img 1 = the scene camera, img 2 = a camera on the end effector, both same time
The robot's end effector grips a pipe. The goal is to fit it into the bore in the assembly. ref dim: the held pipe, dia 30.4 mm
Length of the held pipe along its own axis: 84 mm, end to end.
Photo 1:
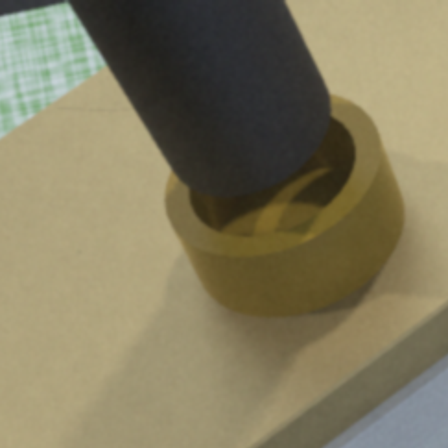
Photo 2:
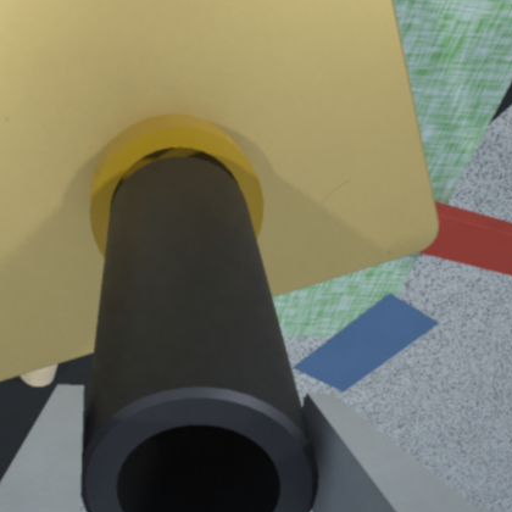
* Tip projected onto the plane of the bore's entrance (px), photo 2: [174, 208]
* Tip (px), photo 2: [178, 222]
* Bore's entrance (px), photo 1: [271, 171]
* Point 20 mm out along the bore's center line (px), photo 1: [234, 86]
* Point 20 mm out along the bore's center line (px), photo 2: [185, 241]
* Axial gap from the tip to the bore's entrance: 10.6 mm
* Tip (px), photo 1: [247, 125]
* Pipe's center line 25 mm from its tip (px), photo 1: [193, 26]

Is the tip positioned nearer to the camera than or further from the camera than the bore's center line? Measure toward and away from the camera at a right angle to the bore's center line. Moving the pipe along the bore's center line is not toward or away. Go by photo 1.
Further

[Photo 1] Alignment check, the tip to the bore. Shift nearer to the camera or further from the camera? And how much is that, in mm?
Nearer, 1.1 mm

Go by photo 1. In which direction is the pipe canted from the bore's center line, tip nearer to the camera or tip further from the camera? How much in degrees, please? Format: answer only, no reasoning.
Further, 6°

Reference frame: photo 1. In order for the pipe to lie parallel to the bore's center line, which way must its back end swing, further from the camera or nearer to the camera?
Further
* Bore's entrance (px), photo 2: [176, 213]
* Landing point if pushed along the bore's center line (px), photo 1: [267, 169]
